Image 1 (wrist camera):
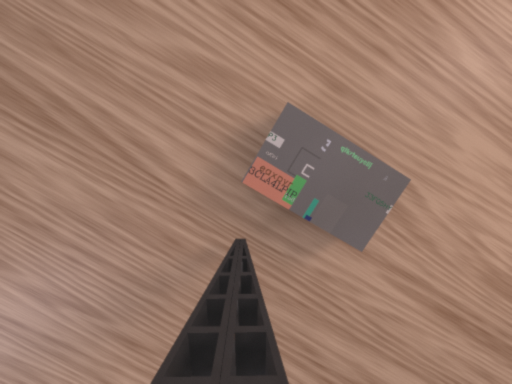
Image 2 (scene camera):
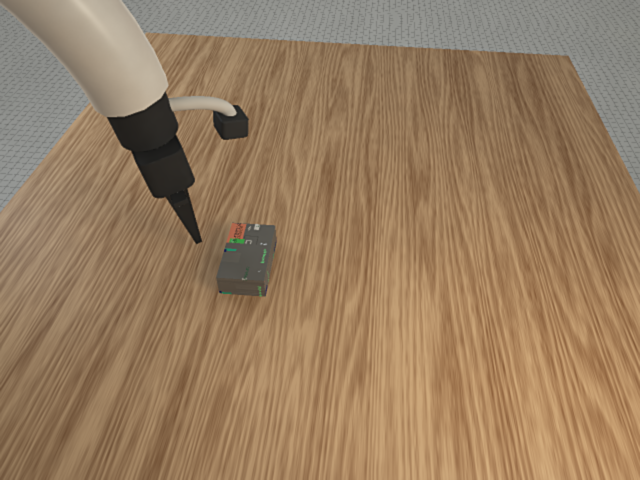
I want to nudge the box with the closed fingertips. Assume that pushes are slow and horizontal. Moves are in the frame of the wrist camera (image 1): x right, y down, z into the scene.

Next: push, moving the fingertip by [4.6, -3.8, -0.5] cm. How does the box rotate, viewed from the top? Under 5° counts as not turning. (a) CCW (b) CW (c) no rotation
c

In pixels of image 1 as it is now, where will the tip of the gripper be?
[302, 192]

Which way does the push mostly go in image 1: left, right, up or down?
right

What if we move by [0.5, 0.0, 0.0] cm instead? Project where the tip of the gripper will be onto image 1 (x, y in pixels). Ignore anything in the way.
[247, 243]
